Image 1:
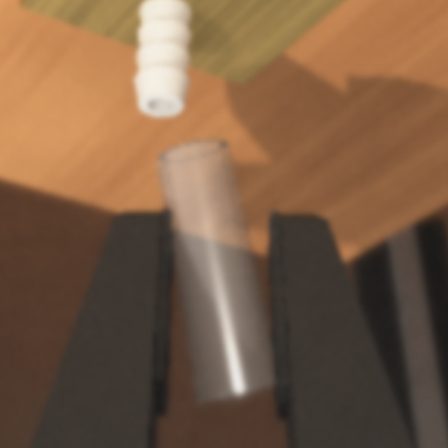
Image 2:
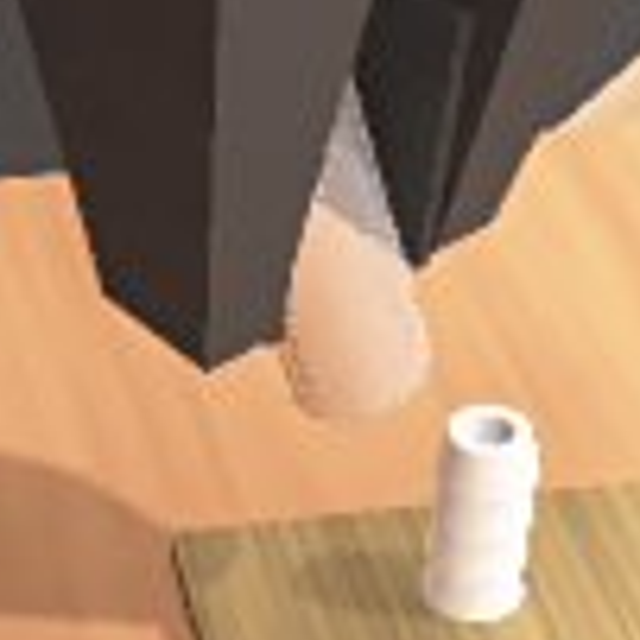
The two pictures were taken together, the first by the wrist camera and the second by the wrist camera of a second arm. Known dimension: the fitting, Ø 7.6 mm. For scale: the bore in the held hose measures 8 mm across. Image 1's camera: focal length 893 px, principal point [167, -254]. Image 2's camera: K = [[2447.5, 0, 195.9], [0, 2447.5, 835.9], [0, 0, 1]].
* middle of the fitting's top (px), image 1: [161, 105]
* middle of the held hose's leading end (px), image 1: [192, 150]
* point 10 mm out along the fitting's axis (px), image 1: [157, 179]
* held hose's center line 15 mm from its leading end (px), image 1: [216, 271]
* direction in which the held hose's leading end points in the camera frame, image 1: [-0.19, -0.77, 0.61]
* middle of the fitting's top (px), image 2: [490, 430]
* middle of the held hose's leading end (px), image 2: [362, 379]
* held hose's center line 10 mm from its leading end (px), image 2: [326, 262]
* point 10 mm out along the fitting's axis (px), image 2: [504, 311]
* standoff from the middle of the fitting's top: 1.7 mm
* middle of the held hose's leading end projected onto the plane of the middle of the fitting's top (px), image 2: [361, 398]
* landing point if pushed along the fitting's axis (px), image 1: [193, 139]
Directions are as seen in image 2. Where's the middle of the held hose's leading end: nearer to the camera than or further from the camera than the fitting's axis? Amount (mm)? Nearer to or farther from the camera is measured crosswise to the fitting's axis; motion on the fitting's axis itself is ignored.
2.6 mm further
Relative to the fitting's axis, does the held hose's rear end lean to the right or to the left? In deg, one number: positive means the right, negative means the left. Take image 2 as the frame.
-18
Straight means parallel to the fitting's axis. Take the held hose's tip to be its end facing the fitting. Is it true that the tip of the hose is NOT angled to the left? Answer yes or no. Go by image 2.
yes
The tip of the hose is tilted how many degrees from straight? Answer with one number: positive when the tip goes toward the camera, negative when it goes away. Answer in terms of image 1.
+13°
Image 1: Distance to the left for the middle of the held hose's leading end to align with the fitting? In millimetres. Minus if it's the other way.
+4.6
